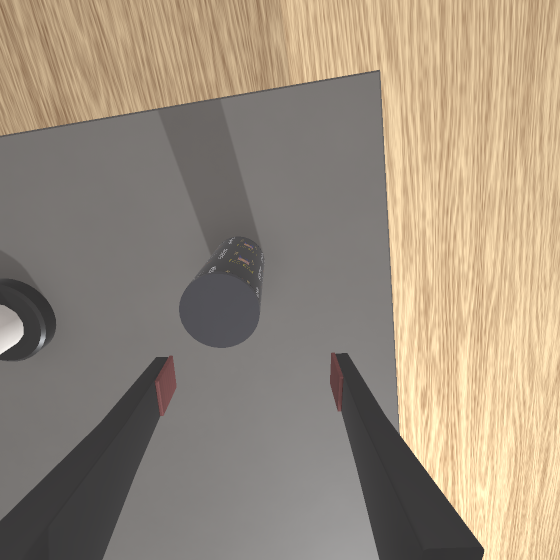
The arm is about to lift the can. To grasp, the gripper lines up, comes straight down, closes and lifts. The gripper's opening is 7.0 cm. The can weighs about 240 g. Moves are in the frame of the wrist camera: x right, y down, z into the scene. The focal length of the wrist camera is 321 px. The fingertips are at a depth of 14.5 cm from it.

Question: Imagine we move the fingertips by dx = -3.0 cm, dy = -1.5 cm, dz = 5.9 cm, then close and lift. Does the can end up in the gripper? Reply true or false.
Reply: false
